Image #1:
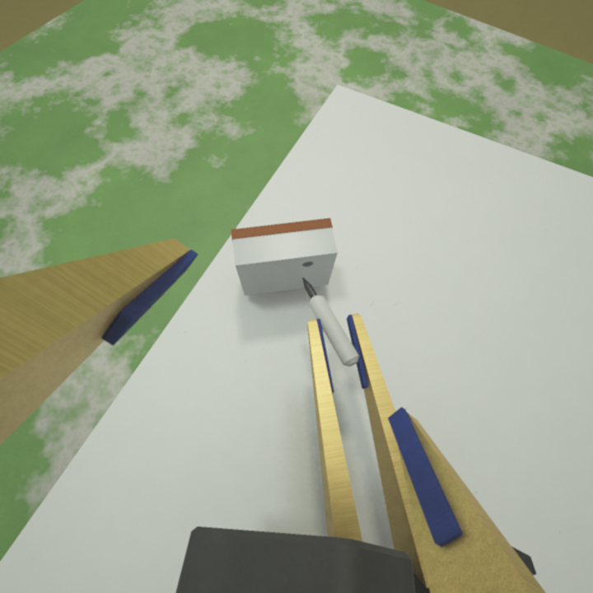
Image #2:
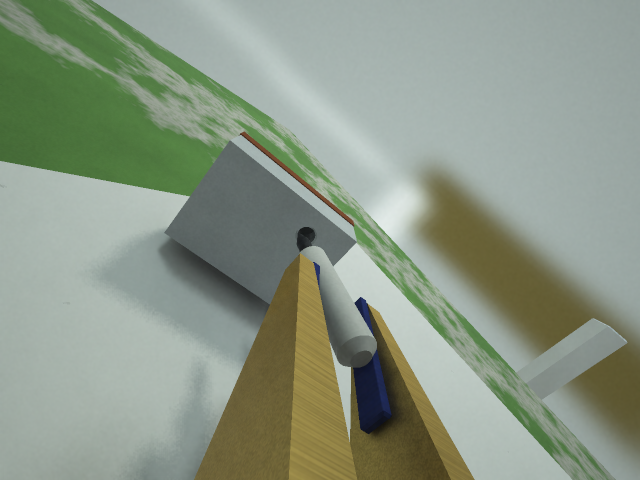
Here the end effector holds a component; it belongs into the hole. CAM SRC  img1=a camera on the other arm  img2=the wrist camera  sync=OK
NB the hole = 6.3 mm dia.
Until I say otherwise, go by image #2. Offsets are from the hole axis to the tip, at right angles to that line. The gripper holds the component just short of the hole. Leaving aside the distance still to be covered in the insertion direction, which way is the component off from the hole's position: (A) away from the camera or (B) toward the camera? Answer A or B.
B

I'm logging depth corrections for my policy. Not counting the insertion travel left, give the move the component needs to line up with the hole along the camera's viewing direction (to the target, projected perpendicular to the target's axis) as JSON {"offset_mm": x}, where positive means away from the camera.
{"offset_mm": 3.8}

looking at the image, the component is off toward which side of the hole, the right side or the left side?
the left side

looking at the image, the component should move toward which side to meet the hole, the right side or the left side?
the right side

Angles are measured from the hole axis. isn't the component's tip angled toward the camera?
yes

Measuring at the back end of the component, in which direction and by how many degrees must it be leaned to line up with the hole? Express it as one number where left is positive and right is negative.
+18°
